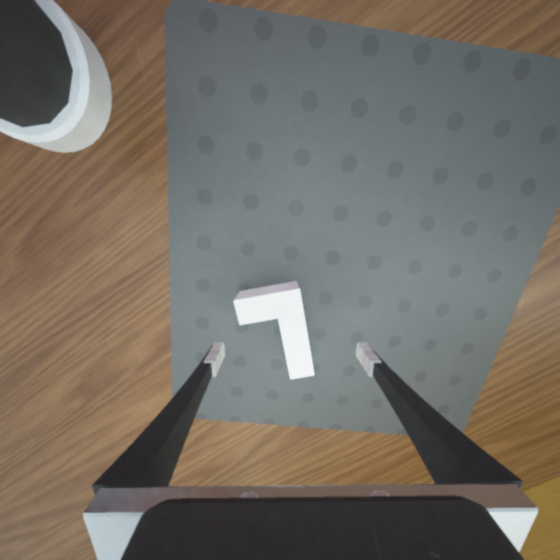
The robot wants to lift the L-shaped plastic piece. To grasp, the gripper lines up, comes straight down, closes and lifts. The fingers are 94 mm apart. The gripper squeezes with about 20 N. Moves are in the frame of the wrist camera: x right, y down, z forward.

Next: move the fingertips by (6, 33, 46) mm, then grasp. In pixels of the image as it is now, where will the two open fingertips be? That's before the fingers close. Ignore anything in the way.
(245, 366) and (344, 366)

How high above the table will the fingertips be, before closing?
15 mm

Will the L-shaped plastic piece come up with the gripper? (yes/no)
yes
